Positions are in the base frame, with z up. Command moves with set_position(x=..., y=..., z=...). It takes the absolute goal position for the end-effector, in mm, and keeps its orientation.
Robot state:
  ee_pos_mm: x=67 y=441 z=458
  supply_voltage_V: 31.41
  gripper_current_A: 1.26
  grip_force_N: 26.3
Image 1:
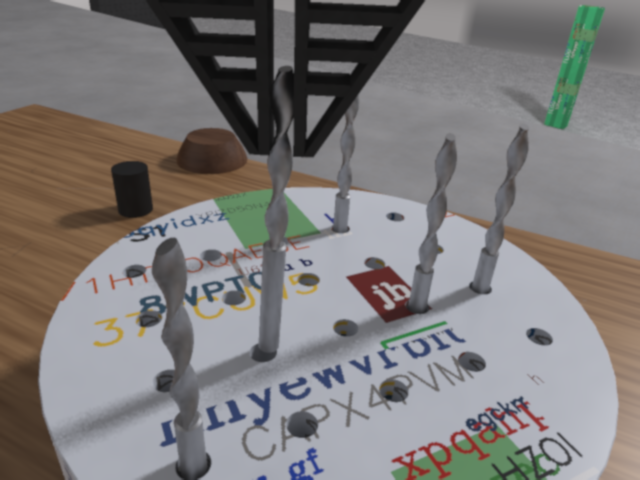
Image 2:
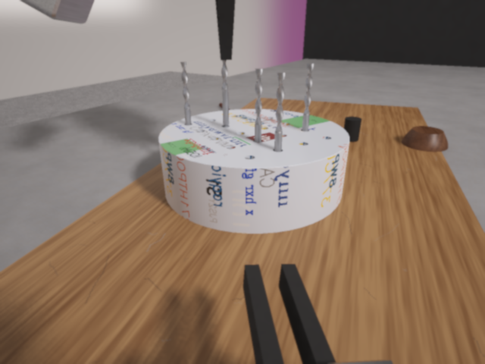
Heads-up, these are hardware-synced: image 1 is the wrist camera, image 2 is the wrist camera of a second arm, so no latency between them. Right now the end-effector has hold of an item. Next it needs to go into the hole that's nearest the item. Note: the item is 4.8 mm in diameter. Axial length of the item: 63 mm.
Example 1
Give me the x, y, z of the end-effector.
x=67 y=441 z=458
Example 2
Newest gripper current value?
1.26 A
